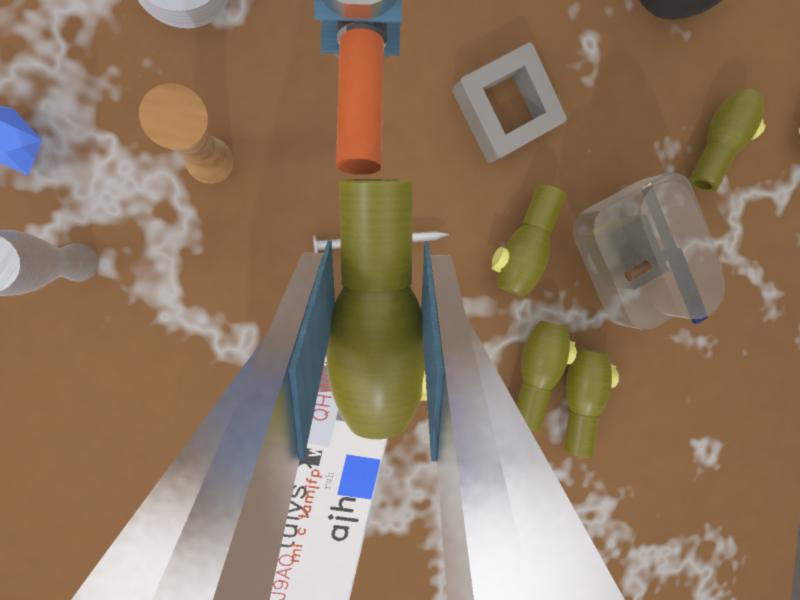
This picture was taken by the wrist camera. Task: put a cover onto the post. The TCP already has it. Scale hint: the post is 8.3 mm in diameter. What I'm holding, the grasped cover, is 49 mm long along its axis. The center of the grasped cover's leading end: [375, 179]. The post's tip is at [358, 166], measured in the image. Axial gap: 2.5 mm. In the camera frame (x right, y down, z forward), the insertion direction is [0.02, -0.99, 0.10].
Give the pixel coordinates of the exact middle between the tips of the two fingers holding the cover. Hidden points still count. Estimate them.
[378, 277]

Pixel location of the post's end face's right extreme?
[381, 167]

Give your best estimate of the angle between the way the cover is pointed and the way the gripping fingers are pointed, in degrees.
75°

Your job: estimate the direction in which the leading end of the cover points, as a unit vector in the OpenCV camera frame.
[0.00, -0.97, -0.26]

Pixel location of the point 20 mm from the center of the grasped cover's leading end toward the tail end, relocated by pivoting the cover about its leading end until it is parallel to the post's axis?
[373, 288]

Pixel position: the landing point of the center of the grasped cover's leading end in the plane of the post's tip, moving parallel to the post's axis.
[376, 166]

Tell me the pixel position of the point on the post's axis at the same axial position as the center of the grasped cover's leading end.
[358, 179]

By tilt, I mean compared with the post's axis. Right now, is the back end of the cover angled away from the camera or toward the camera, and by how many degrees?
Away from the camera, 21 degrees

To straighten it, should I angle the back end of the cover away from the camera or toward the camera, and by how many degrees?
Toward the camera, 21 degrees

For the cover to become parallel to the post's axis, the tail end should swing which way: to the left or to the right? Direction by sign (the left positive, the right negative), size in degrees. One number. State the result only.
2

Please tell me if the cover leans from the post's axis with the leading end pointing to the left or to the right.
Left

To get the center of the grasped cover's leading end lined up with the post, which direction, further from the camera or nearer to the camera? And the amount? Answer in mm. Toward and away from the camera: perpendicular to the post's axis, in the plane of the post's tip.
Further, 0.4 mm

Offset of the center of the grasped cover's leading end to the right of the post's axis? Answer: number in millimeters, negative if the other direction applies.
3.2

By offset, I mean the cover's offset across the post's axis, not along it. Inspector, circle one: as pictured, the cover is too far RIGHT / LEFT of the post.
Right
